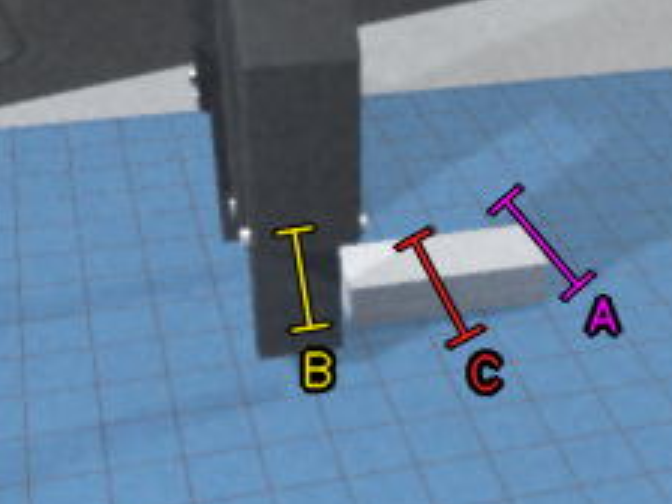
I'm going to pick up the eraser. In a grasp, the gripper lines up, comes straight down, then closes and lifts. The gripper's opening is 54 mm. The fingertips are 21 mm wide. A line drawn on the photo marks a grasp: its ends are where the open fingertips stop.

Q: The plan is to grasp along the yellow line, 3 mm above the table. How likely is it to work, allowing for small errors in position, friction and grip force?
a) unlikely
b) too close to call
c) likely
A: a
